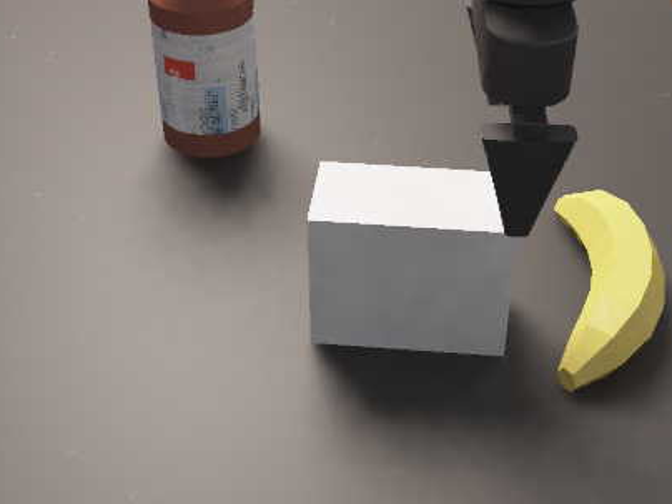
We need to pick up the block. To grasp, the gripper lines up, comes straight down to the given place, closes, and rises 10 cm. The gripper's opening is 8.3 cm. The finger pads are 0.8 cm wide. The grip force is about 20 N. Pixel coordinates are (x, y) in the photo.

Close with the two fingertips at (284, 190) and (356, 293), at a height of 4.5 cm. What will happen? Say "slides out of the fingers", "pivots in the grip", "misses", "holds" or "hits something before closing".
slides out of the fingers
